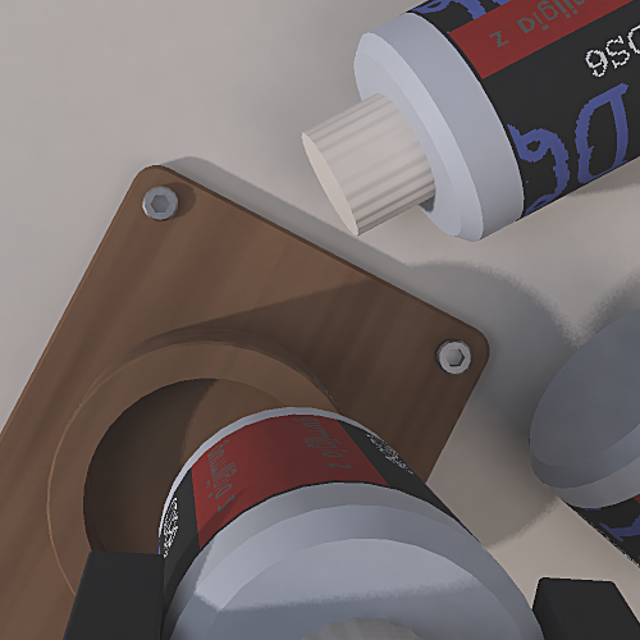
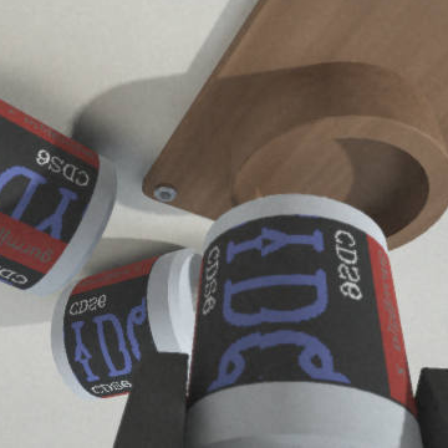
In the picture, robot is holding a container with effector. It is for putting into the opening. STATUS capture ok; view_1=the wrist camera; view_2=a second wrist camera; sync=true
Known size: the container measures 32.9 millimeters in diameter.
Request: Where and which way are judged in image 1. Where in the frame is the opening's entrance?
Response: (208, 504)
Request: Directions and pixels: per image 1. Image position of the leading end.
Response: (292, 537)
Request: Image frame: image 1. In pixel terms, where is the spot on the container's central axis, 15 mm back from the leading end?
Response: (312, 589)
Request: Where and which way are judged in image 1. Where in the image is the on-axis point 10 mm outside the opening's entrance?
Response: (209, 530)
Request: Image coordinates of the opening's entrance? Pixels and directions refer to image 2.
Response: (340, 199)
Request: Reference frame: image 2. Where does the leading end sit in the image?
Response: (293, 244)
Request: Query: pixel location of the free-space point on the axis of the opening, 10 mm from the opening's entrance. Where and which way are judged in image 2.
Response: (347, 240)
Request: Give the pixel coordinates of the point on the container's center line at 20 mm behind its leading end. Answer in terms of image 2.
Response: (296, 349)
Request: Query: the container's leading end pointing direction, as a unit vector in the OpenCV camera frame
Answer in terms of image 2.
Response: [0.08, -0.67, 0.74]
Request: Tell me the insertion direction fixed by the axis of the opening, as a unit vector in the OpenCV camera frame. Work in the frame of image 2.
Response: [0.04, -0.67, 0.74]
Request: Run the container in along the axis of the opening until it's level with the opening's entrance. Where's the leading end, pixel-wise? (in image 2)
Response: (289, 196)
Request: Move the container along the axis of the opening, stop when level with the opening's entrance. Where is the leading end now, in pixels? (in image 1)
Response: (283, 506)
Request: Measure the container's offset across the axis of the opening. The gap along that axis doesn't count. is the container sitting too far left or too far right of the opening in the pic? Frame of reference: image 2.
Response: too far left
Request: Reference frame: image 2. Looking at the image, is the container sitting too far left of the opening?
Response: Yes
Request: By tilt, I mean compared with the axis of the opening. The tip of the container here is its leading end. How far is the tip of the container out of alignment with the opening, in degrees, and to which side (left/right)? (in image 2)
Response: 2 degrees, right
